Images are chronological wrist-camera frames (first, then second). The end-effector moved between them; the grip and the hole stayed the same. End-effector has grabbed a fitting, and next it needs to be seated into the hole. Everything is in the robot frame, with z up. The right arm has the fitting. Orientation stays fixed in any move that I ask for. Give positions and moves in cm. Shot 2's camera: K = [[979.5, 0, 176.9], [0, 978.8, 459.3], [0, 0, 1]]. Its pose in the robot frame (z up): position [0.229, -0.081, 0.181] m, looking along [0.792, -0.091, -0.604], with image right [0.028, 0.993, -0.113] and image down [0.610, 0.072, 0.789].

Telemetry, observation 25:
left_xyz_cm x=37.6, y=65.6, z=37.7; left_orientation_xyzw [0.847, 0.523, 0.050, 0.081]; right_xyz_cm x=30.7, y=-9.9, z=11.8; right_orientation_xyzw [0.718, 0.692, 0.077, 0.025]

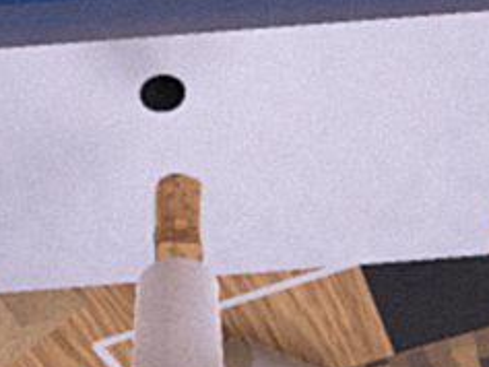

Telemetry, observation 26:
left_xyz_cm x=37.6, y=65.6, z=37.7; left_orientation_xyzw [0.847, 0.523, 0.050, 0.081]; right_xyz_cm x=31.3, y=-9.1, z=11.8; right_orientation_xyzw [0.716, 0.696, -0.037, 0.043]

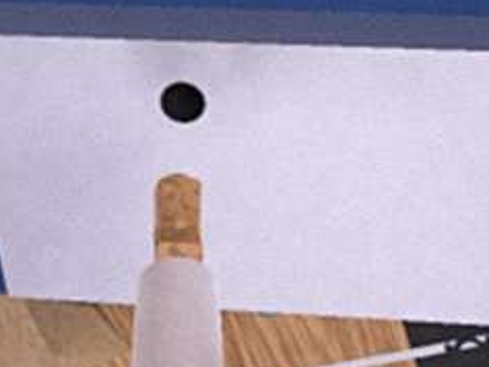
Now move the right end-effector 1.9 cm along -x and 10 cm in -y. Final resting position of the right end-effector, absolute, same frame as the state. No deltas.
x=29.4, y=-19.1, z=11.8
